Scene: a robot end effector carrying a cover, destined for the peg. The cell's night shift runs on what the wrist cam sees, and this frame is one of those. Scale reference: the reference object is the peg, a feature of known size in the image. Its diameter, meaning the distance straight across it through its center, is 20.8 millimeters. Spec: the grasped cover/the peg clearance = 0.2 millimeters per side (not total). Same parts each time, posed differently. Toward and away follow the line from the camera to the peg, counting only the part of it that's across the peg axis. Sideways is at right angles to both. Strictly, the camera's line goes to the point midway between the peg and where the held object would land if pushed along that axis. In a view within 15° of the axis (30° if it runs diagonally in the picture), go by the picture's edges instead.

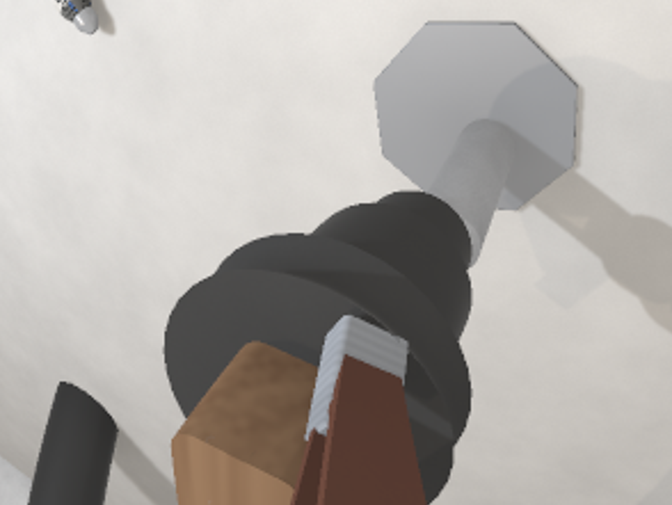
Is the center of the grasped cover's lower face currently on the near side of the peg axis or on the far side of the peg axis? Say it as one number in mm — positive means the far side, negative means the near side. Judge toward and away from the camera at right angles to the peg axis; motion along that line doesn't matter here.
-2.3

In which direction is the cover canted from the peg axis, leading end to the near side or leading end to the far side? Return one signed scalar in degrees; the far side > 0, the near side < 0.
9
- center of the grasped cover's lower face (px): (415, 245)
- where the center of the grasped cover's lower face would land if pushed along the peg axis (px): (422, 231)

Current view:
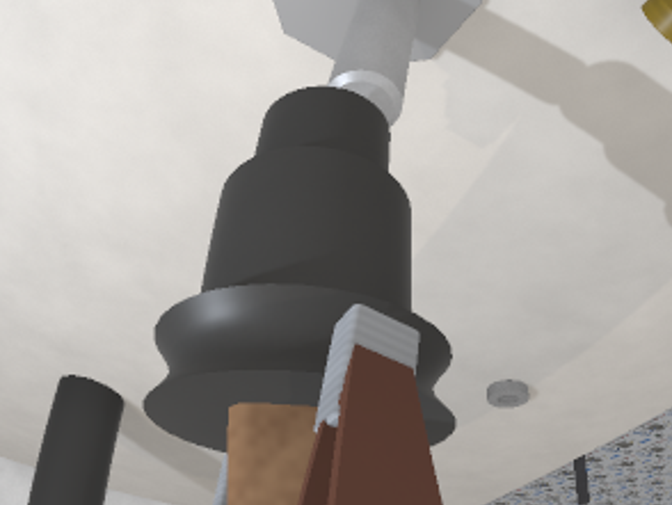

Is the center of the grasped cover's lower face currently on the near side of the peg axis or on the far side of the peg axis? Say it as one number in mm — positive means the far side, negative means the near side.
-4.6

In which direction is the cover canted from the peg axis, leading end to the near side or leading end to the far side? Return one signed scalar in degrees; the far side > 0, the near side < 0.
-5
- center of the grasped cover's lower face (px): (325, 134)
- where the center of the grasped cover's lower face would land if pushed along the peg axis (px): (339, 88)

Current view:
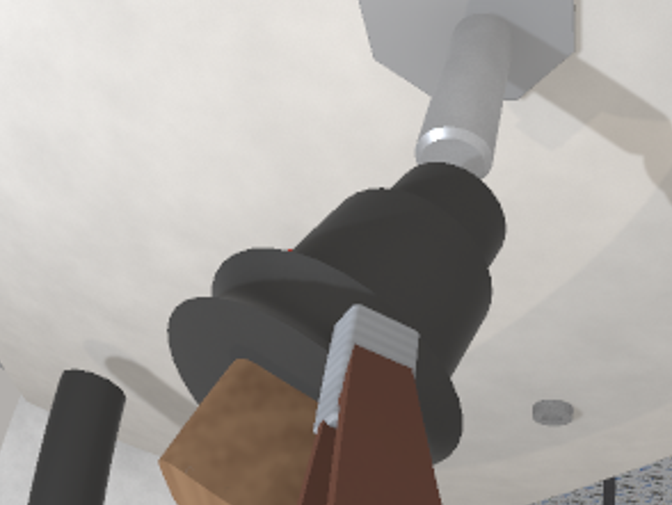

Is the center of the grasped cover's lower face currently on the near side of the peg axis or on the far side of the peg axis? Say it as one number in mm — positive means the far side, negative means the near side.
1.1

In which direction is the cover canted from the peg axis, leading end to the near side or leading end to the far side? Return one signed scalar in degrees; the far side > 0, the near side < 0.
11
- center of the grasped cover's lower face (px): (448, 216)
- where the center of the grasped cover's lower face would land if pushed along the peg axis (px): (459, 167)

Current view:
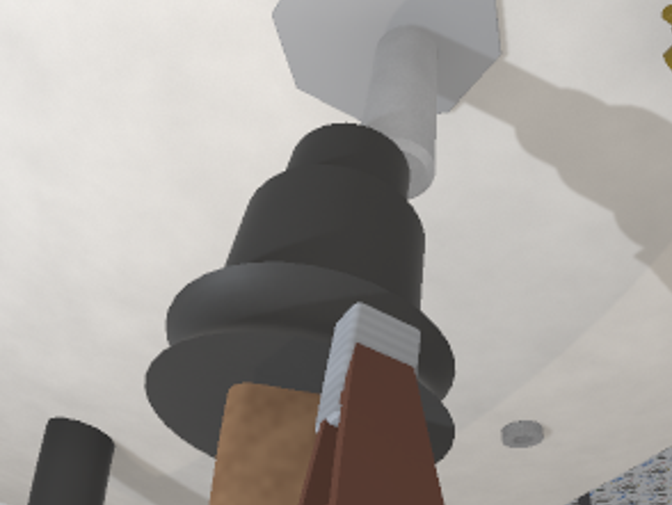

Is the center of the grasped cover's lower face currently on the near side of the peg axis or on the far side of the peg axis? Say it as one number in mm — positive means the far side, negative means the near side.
-1.4

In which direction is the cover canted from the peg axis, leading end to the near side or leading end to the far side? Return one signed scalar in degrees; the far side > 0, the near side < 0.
2
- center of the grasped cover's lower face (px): (349, 173)
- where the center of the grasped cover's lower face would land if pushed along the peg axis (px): (350, 167)
